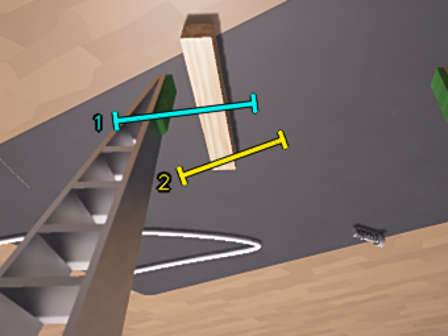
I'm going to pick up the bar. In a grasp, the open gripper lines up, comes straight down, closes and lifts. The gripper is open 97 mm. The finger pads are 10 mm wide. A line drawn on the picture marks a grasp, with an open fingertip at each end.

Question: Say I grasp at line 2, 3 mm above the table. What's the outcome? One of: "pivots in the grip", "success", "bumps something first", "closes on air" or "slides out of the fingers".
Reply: slides out of the fingers
